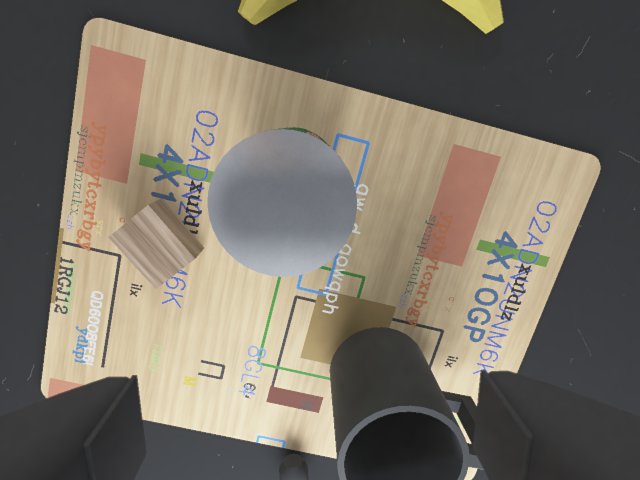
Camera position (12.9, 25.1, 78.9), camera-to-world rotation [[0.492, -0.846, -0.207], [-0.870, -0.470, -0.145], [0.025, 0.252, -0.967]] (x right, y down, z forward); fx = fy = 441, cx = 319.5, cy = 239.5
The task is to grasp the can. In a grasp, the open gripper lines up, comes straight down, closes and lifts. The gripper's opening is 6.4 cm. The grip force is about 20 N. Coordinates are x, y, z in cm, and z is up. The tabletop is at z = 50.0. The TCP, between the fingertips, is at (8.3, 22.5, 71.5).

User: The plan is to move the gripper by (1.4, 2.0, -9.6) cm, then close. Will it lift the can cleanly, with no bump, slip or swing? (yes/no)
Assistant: yes

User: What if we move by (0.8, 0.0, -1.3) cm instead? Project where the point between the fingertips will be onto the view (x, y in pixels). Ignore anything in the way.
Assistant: (329, 344)

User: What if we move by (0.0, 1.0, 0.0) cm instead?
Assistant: (263, 389)

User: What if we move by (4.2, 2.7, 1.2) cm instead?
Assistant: (285, 150)

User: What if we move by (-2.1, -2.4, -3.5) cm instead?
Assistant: (347, 425)
